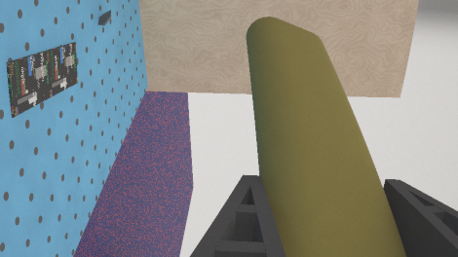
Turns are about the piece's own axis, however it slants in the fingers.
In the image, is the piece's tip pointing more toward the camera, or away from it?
away
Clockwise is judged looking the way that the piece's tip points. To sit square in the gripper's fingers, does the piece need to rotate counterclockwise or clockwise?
counterclockwise
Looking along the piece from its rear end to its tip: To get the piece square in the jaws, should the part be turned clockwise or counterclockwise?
counterclockwise
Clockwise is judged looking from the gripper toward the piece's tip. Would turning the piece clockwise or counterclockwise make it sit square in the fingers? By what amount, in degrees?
counterclockwise, 18°
